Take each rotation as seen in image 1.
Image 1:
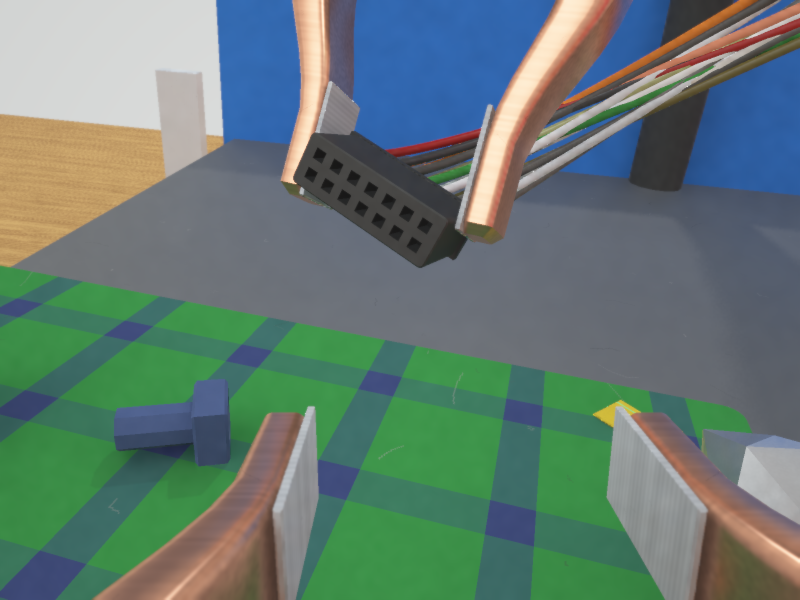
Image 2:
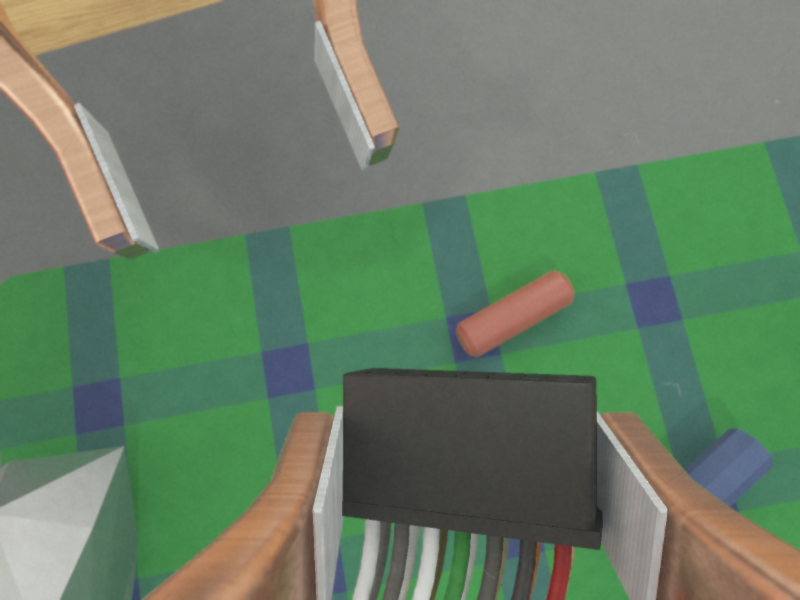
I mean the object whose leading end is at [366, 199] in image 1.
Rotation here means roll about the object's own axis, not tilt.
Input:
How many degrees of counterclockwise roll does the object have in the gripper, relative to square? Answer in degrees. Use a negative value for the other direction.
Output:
-20.5
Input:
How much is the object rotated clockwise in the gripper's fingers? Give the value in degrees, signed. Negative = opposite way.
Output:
20.5
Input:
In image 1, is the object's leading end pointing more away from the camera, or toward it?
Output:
toward
